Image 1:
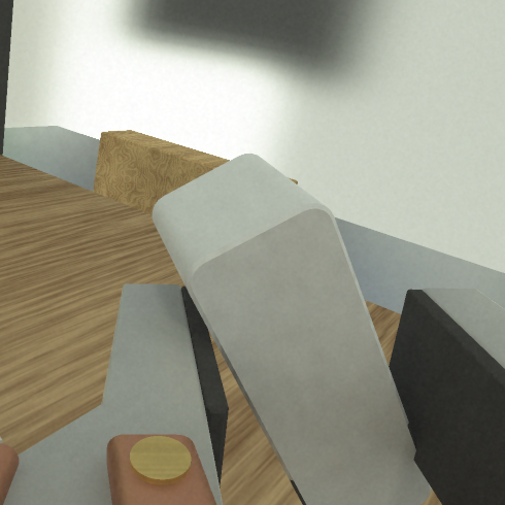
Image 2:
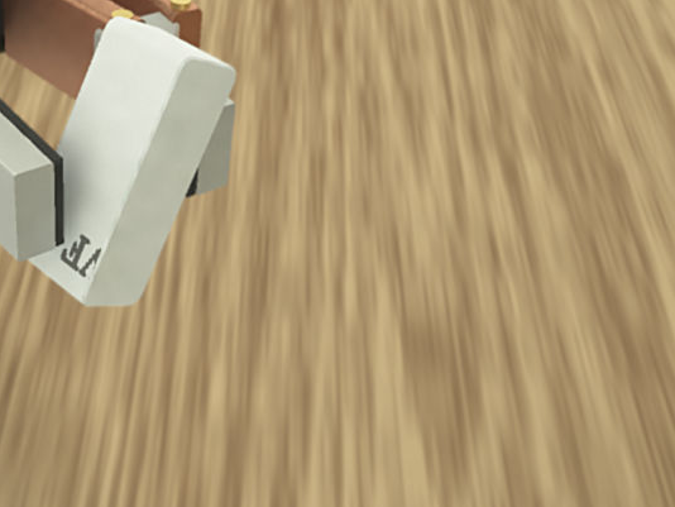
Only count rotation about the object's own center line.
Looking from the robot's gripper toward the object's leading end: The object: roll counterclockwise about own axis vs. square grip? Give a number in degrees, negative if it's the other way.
+28
